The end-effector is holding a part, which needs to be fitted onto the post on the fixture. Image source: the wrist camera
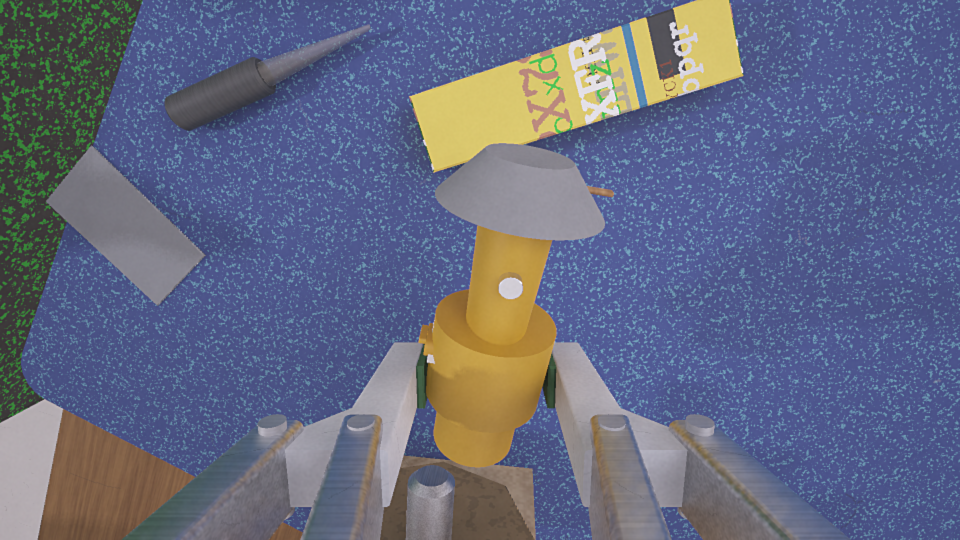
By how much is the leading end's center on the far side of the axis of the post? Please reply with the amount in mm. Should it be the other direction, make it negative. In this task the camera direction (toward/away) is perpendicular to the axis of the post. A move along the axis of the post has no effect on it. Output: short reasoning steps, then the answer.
Leading end at (472,435), post at (431,475)
Gap along the axis ≈ 13.8 mm
Pushed straight on, it lands at (469,481)
Its miss has a component of 4.3 px nearer to the camera
Scale that way ≈ 2.48 px/mm
Offset = 4.3 / 2.48 = 1.7 mm
So: -1.7
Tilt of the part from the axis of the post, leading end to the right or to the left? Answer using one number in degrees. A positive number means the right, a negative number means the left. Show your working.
Leading end at (472,435)
50 mm back along its center line: (507,267)
If it were straight, that would be at (485,249)
The difference has a component of 19.7 px to the right
At about 4.37 px/mm, that's 19.7 / 4.37 = 4.5 mm
Its rear end leans asin(4.5 / 50) = 5° that way, so its leading end points to the left
So: -5
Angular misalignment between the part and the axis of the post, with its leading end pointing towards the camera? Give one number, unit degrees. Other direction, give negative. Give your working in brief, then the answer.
If it were straight, the part would be seen about 57° from end-on
It's seen about 45° from end-on
Its rear end leans 57 - 45 = 12° nearer to the camera, so its leading end points further from the camera
So: -12
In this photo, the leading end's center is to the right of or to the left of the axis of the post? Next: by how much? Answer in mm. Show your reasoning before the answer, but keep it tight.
Leading end at (472,435), post at (431,475)
Gap along the axis ≈ 13.8 mm
Pushed straight on, it lands at (469,481)
Its miss has a component of 37.7 px to the right
Scale that way ≈ 3.71 px/mm
Offset = 37.7 / 3.71 = 10.2 mm
So: 10.2 mm right
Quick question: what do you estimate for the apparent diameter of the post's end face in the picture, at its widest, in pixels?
32
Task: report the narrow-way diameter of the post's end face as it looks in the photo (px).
21
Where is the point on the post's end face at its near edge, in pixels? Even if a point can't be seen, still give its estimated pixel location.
(430,486)
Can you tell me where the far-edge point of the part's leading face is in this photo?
(473,408)
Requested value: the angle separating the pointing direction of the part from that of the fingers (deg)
77
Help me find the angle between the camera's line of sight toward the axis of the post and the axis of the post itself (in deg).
53
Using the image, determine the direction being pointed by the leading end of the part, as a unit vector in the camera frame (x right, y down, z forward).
[-0.16, 0.89, 0.43]
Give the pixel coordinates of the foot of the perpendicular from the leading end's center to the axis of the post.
(434,430)
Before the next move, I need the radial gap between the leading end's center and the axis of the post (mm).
10.3
